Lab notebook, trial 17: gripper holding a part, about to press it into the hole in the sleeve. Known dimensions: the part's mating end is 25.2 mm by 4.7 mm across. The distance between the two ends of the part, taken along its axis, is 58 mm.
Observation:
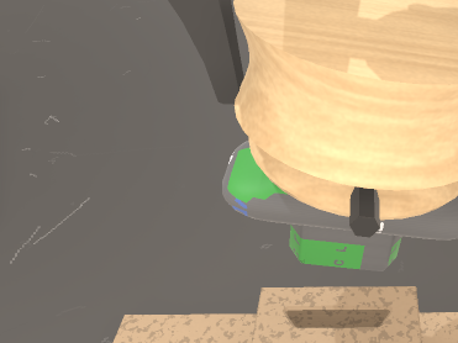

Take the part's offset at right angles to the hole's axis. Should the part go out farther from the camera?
No
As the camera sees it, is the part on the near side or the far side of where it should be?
the far side
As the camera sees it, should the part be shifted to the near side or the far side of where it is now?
the near side
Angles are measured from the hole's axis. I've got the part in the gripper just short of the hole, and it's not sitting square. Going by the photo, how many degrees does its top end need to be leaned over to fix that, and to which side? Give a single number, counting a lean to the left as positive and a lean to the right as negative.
9°
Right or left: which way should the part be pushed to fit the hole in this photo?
It should be pushed to the left.
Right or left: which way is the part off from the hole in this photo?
It's off to the right.
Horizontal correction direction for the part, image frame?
left
